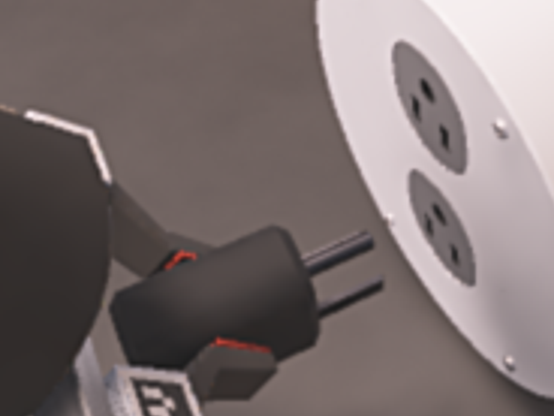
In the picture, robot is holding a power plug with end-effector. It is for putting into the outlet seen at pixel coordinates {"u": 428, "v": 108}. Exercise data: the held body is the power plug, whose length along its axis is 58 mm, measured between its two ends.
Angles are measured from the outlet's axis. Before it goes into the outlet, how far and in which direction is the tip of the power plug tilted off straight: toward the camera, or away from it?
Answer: 3.9° toward the camera

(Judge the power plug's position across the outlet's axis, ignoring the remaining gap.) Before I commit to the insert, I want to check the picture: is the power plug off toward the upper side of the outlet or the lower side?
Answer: It's off toward the lower side in the picture.

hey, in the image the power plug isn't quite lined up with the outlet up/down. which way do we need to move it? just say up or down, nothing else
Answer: up

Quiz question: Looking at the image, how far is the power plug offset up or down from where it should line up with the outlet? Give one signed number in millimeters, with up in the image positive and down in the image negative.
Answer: -24 mm

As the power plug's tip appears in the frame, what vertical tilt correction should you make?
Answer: Tip tilted up

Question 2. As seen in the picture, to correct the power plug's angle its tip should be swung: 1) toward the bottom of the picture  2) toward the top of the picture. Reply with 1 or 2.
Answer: 2

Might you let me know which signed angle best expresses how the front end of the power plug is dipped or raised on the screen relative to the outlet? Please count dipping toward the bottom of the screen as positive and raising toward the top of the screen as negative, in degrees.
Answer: +5.0°

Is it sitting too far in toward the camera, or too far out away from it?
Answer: Too far out away from it

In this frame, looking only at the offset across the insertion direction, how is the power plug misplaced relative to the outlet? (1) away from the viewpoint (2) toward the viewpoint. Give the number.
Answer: 1
